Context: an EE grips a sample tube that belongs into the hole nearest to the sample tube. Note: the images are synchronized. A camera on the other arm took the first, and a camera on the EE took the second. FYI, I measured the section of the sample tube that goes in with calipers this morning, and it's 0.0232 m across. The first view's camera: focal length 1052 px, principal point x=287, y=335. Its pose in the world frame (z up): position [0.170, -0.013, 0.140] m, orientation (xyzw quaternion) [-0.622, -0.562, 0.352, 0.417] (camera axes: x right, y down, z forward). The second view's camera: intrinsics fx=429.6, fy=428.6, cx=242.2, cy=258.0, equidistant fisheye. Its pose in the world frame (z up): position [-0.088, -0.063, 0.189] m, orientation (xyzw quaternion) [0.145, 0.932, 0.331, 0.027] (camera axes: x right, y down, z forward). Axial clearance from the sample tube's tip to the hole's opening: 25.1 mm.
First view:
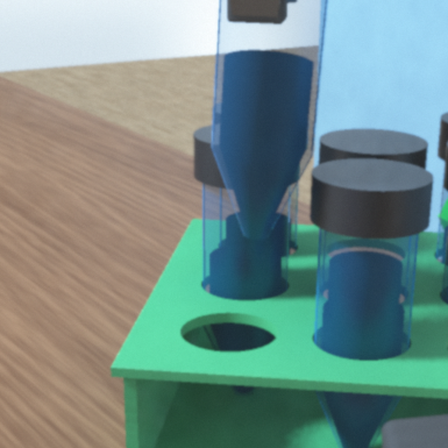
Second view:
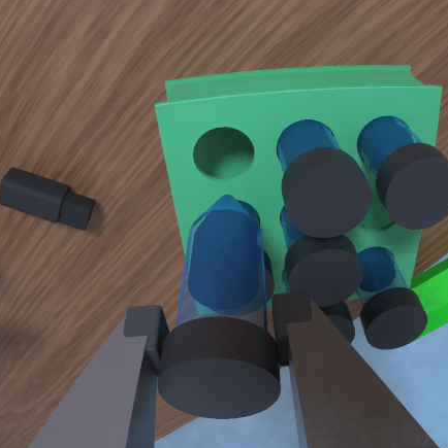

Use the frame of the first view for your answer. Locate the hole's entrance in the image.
x=229, y=331
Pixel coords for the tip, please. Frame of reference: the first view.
x=255, y=235
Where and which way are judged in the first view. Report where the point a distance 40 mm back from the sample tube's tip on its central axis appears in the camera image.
x=268, y=65
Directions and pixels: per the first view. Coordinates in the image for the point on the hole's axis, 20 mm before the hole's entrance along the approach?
x=230, y=254
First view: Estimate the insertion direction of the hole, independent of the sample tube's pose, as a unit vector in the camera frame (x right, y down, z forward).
[-0.03, 0.91, 0.40]
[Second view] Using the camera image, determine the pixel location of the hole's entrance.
x=223, y=155
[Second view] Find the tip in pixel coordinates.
x=227, y=201
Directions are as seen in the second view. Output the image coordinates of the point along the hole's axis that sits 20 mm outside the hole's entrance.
x=224, y=179
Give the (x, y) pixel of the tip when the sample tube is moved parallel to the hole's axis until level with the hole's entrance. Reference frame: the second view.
x=226, y=168
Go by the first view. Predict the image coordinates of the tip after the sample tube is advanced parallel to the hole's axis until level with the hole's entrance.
x=254, y=332
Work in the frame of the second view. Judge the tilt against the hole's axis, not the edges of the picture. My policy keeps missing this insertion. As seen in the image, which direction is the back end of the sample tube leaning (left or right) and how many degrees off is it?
Left, 2.7 degrees
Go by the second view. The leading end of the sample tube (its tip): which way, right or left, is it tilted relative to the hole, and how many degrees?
Right, 2.7°
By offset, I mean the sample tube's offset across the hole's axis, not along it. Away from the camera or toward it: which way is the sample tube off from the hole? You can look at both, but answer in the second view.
away
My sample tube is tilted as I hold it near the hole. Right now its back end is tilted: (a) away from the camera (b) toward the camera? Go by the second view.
a
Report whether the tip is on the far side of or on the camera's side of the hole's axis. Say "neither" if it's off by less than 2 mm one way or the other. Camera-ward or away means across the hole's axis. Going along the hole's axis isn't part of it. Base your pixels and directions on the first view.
neither
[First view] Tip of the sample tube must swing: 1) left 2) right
2
